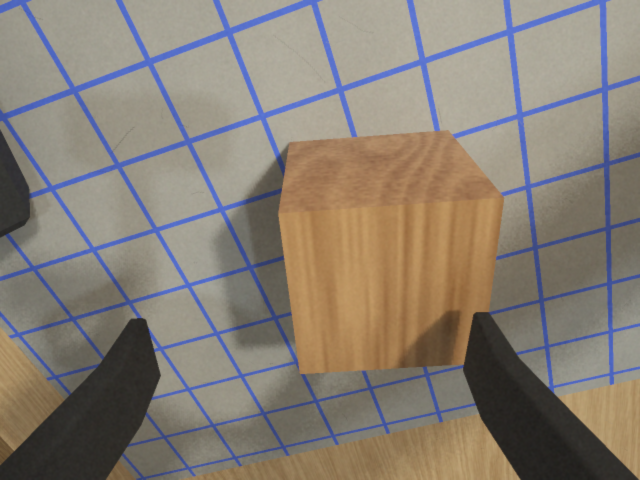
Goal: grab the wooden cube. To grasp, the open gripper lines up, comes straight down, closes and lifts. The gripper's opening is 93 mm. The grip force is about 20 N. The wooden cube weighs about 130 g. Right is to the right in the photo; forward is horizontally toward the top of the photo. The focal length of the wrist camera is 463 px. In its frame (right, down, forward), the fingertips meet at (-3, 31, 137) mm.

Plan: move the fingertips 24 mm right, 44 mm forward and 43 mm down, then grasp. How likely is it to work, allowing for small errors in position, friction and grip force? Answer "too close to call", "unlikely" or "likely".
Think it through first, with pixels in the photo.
Open fingertips: (241, 156) and (523, 150)
Their height above the table: 26 mm
Way in: clear.
The fingers overlap it by 34 mm from their tips.
Width at the pads: 60 mm
Once gripped, the pads press on it head-on.
Weight: about 130 g
Center of mass: (378, 244), 28 mm horizontally from the middle of where it's gripped
The pads can hold that.
Answer: likely
